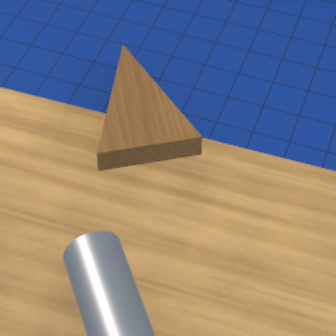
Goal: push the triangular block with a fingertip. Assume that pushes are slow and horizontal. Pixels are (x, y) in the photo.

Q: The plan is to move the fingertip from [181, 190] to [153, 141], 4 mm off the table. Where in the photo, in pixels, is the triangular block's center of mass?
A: [140, 117]

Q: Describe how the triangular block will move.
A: It slides along with almost no turn.
